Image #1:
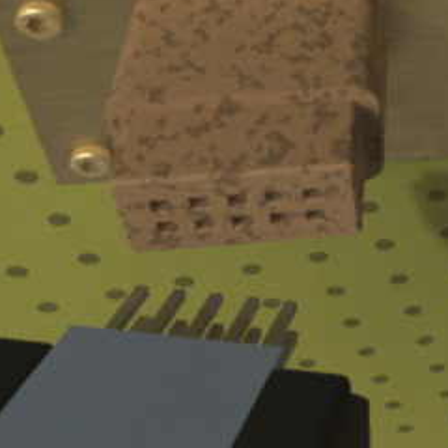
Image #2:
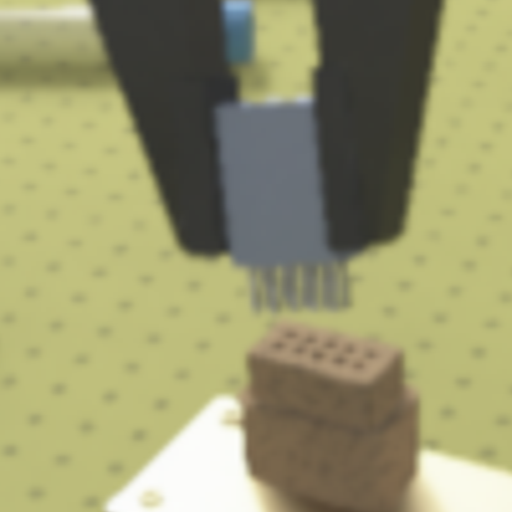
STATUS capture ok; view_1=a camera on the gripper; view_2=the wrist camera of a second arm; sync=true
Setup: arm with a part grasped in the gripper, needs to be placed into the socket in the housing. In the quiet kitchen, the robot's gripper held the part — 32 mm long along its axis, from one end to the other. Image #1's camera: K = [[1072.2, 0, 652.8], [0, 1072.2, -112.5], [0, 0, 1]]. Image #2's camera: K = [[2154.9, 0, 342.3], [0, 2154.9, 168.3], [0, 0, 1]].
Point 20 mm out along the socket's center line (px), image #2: (317, 237)
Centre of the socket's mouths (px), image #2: (324, 349)
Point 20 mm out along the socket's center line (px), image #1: (210, 416)
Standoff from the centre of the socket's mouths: 8.6 mm
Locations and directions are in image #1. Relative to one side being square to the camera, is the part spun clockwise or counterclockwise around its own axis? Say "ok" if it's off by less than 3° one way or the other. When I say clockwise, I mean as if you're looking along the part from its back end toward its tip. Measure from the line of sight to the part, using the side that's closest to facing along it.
Counterclockwise
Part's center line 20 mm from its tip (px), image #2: (289, 179)
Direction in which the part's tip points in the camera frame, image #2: [0.10, 0.99, 0.05]
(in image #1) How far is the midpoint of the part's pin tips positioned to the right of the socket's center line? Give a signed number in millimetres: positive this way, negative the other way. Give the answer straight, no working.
-0.7
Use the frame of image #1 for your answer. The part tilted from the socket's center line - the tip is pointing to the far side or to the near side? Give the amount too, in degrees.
17° to the far side
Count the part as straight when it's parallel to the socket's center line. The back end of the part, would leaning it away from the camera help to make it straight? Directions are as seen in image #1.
Yes
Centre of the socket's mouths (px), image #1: (240, 211)
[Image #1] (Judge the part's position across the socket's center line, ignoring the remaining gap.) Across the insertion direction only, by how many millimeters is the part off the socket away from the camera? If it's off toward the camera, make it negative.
+3.6 mm
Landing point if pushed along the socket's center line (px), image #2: (305, 358)
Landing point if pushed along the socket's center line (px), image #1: (230, 232)
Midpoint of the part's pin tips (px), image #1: (218, 313)
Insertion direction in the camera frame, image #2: [0.05, 0.89, 0.46]
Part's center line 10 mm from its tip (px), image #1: (166, 394)
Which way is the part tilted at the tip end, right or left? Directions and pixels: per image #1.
Right
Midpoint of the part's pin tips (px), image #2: (302, 310)
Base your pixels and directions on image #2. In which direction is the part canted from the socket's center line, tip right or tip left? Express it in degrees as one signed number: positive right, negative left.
2
